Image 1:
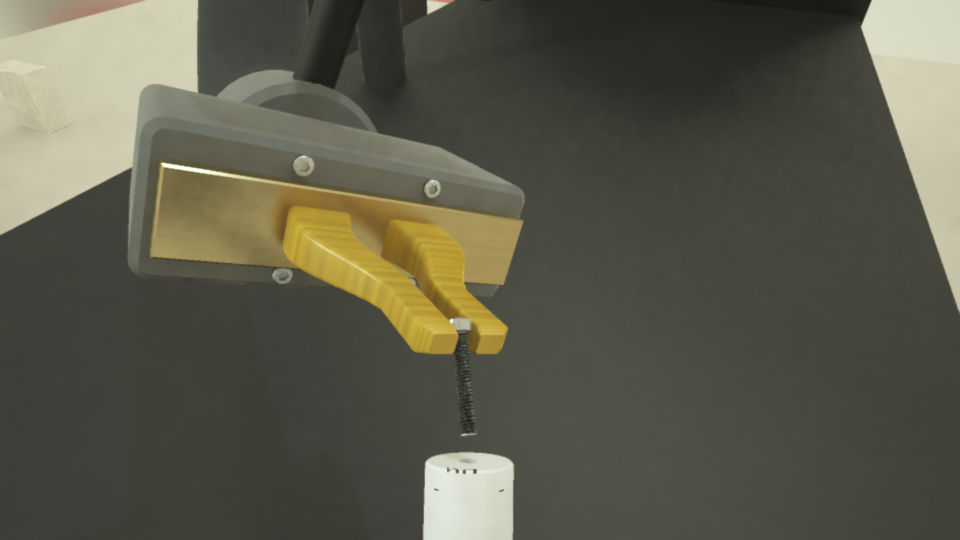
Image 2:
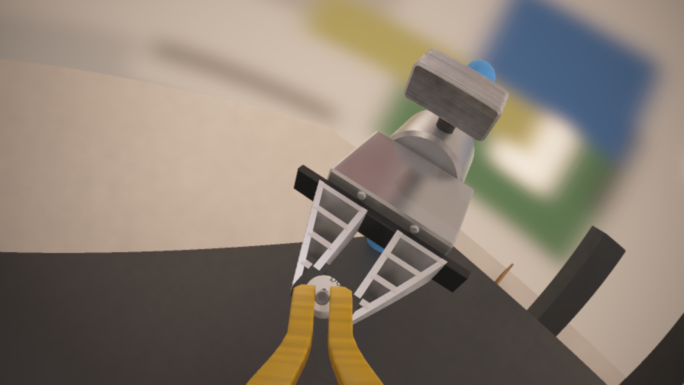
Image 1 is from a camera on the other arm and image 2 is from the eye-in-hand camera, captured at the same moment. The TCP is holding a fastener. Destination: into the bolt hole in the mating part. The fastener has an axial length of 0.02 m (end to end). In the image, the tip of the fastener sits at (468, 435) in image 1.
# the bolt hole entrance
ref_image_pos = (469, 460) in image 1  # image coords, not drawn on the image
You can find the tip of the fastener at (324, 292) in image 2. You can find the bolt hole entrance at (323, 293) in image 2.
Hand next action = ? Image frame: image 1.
Tilt the fastener's tail end 7° right and 13° towards the camera, pivoting on its tip. Then guide it straight in.
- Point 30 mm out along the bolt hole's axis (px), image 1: (472, 281)
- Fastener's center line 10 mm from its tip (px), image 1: (463, 375)
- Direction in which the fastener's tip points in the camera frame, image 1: [0.10, 0.94, -0.34]
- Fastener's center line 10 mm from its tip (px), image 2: (323, 294)
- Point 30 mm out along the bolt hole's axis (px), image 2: (323, 277)
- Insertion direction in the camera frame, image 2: [-0.05, 0.46, 0.89]
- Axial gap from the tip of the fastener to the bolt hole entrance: 4.1 mm
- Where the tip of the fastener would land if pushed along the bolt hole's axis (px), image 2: (324, 293)
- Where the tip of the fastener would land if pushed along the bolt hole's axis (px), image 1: (468, 461)

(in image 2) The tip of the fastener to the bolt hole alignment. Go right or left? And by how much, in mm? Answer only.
0.2 mm left
